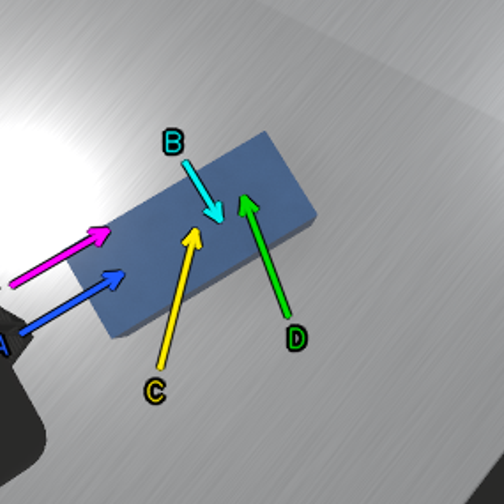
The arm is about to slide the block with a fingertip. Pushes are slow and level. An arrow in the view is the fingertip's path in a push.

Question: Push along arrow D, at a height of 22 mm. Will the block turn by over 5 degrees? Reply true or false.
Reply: true
